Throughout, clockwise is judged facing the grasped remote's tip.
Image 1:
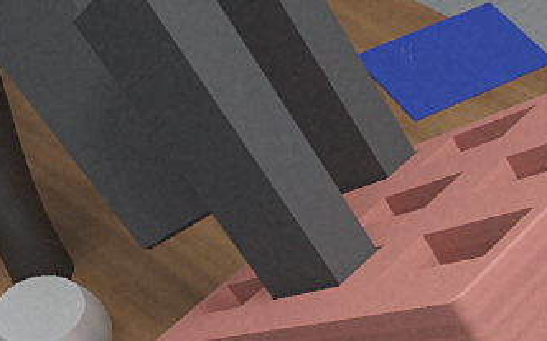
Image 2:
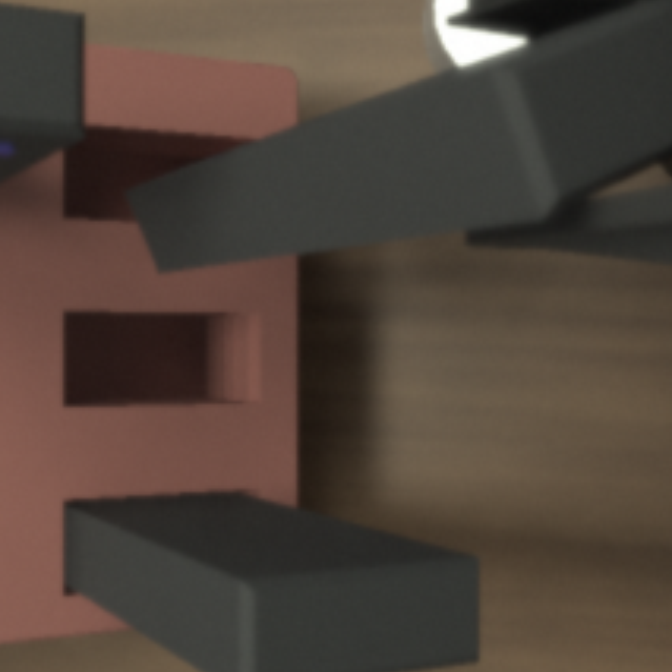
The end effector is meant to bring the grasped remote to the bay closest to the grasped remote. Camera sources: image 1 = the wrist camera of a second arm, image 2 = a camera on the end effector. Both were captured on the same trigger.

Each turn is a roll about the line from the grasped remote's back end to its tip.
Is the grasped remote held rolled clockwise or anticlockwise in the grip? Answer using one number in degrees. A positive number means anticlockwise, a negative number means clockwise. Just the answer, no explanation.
-24
